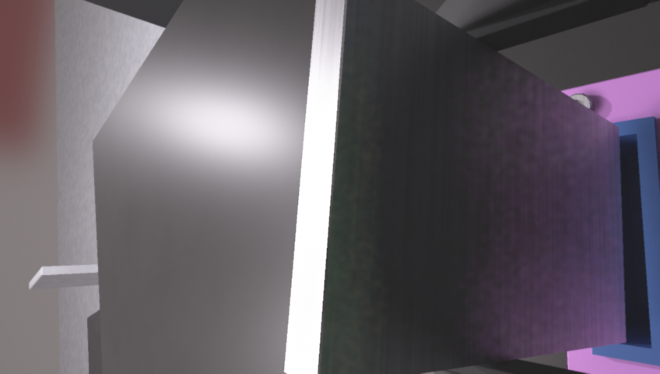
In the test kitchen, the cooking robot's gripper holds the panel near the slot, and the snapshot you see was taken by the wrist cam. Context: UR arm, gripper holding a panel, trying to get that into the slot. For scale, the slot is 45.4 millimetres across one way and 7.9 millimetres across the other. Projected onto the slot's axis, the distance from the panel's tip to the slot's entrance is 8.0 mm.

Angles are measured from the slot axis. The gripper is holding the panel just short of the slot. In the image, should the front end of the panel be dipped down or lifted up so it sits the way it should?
up
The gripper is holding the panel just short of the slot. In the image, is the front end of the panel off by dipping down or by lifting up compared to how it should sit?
down
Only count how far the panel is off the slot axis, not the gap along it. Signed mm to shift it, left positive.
-1 mm
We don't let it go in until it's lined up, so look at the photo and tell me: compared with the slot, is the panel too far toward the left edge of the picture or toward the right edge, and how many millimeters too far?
Toward the left edge, 1 mm
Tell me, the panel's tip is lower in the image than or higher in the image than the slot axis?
Higher
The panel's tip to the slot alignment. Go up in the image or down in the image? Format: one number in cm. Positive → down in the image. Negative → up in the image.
0.2
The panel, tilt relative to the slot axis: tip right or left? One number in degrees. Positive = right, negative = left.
6
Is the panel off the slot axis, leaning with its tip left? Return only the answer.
No
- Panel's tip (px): (606, 230)
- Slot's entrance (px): (622, 238)
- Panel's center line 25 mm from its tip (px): (547, 216)
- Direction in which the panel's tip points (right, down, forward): [0.79, 0.15, 0.60]
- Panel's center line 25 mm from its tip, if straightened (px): (565, 229)
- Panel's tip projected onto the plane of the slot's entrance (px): (616, 231)
